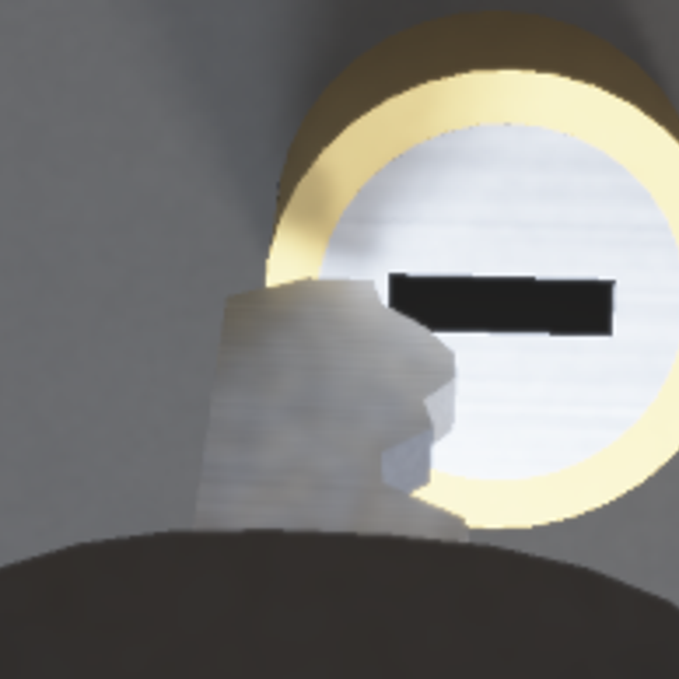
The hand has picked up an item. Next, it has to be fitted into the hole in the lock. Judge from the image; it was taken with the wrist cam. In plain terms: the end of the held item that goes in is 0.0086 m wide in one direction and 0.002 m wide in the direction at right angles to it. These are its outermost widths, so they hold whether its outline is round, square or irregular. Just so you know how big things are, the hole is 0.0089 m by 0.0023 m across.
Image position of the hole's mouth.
(500, 304)
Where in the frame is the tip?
(339, 303)
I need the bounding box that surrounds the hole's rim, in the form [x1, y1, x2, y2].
[387, 273, 615, 336]
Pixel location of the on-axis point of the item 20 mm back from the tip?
(333, 486)
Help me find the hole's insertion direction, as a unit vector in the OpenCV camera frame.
[0.06, -0.32, 0.94]
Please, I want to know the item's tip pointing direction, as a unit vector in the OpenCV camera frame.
[0.05, -0.37, 0.93]
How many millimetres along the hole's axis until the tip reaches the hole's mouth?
2.7 mm
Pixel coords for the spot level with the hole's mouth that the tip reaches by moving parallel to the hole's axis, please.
(340, 285)
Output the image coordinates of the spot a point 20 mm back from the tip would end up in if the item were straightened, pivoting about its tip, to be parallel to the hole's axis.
(330, 461)
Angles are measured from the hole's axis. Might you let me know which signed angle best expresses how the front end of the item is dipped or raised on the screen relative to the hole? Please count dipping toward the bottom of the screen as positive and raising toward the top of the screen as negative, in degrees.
-3°
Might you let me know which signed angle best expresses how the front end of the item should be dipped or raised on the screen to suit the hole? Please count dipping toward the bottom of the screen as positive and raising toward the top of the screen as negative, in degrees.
+3°
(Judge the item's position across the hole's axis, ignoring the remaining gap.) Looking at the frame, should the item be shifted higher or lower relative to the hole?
Lower
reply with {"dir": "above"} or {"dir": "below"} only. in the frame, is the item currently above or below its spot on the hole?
{"dir": "above"}
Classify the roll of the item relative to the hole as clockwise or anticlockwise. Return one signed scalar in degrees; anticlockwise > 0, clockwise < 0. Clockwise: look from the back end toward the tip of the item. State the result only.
-1
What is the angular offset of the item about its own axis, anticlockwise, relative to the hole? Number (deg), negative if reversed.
-1
